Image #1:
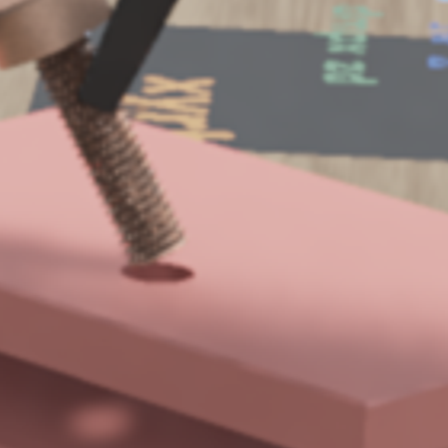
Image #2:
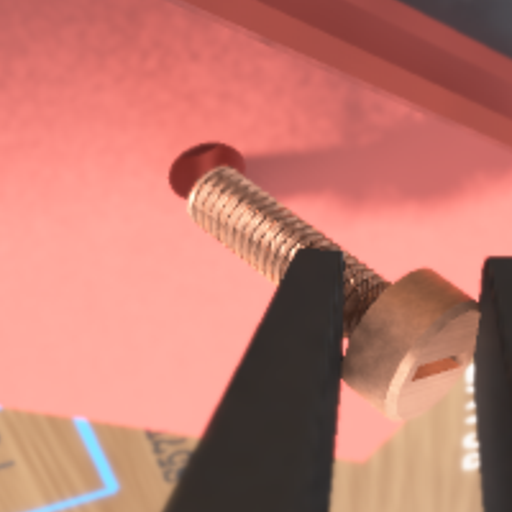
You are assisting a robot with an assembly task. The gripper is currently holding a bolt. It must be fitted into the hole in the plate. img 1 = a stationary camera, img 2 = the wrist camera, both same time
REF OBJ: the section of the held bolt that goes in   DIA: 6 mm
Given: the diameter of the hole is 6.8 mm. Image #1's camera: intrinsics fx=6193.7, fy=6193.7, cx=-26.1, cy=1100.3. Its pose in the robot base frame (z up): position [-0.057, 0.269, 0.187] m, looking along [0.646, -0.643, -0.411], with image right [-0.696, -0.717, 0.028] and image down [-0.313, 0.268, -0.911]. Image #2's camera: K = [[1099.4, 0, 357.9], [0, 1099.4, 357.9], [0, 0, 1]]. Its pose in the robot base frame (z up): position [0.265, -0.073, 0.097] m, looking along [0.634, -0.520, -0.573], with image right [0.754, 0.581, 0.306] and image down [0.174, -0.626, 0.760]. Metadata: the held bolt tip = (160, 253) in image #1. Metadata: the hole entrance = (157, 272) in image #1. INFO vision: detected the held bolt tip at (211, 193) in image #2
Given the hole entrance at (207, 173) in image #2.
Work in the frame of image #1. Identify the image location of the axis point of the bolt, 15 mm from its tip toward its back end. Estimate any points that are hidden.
(87, 104)
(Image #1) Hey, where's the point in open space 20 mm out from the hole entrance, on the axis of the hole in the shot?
(166, 53)
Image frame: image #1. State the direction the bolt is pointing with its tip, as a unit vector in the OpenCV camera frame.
[0.44, 0.85, 0.29]
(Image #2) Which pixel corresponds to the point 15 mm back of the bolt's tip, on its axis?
(334, 286)
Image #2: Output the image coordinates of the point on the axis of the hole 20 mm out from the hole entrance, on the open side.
(266, 346)
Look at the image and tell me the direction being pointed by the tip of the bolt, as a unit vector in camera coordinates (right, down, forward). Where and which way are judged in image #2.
[-0.72, -0.56, 0.40]
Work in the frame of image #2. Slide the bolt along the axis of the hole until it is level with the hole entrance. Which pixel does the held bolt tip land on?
(207, 182)
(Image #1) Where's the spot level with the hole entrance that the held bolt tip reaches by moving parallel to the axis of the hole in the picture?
(159, 269)
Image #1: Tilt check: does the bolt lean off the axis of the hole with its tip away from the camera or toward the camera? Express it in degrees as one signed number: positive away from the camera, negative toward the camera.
-4
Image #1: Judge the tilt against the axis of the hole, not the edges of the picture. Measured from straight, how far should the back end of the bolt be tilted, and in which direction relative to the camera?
4°, toward the camera
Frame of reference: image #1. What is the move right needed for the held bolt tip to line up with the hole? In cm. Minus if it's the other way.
-0.02
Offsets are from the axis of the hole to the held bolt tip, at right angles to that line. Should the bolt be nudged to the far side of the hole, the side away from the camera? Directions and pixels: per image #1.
No
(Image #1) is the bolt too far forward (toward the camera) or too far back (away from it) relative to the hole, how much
too far back, 1.1 mm
